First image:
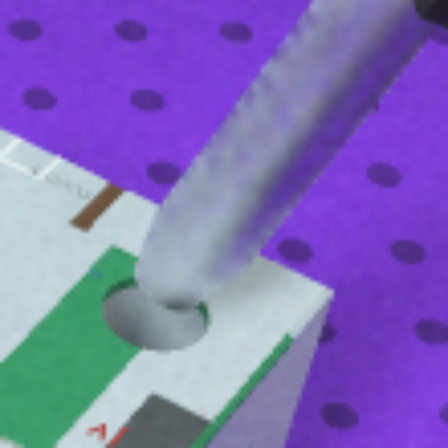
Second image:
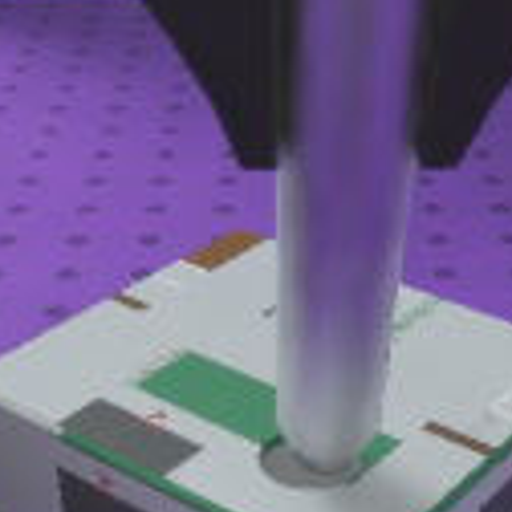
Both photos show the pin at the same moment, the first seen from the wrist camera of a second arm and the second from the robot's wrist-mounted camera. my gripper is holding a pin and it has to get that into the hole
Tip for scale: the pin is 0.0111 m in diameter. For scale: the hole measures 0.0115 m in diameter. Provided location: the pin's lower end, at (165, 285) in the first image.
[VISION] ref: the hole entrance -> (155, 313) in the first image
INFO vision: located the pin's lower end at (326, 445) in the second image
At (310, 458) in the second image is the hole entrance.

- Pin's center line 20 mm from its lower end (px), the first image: (270, 149)
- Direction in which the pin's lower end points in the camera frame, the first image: [-0.39, 0.60, 0.70]
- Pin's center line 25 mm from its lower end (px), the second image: (336, 295)
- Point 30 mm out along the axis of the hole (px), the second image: (313, 206)
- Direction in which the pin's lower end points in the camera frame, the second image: [0.00, 0.56, 0.83]
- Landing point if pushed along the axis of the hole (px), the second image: (326, 463)
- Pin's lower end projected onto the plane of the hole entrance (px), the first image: (161, 301)
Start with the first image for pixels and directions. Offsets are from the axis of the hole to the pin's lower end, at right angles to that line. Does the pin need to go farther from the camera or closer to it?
Closer to the camera, by 1.9 mm.
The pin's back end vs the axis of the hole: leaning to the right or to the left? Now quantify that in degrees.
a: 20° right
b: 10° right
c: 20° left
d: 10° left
a
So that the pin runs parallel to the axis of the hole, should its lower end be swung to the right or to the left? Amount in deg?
Right, 20°
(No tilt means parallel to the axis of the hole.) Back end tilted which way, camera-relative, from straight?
Away from the camera.
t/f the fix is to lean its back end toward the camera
true
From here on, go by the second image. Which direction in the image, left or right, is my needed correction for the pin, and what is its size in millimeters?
Left, 1.8 mm
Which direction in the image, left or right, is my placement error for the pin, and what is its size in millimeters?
Right, 1.8 mm
